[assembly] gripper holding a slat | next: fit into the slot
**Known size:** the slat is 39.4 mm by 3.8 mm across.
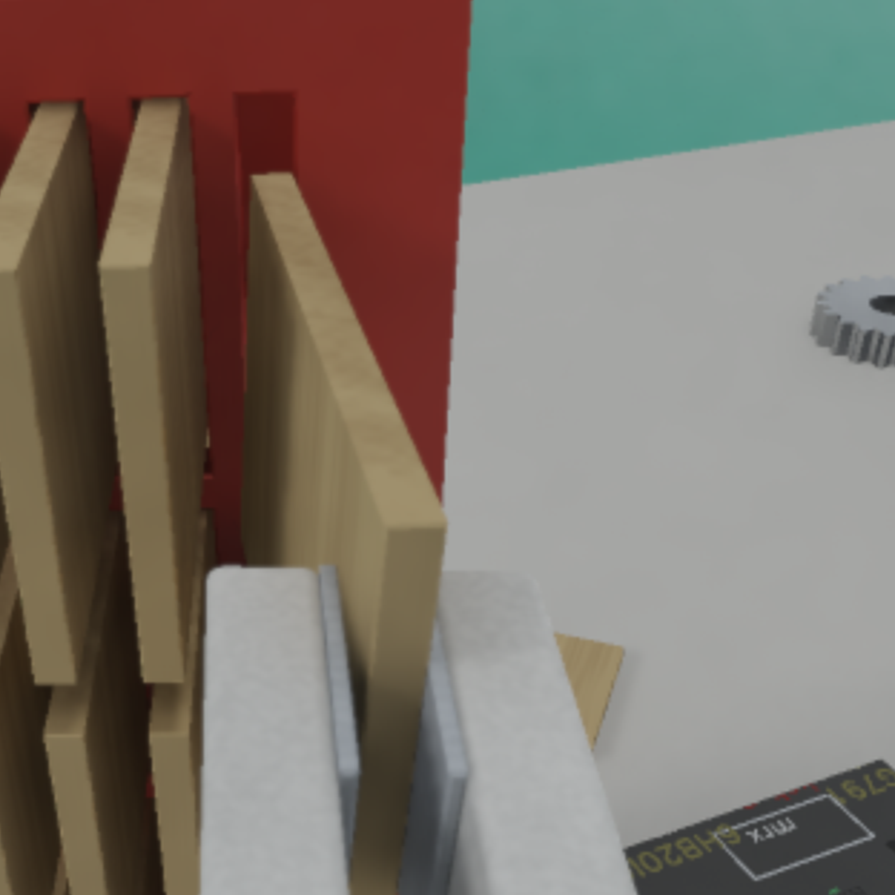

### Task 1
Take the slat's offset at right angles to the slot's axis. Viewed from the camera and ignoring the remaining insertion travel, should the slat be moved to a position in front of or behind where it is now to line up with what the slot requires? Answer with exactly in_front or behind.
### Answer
in_front
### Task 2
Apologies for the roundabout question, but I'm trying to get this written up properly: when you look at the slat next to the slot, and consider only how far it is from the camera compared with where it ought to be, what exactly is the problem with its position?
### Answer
It's too far from the camera
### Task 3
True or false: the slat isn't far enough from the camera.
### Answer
False
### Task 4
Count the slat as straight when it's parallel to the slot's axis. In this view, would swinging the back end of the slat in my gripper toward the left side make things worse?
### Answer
No
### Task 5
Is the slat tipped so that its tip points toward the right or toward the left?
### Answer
Its tip points toward the left.
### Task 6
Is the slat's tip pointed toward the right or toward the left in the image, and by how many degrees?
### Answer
Toward the left, 8.1°
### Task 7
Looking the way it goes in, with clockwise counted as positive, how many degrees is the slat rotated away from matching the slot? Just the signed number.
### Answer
+3.8
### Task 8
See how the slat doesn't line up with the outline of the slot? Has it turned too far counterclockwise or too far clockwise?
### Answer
clockwise
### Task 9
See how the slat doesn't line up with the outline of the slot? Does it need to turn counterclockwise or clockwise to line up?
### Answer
counterclockwise
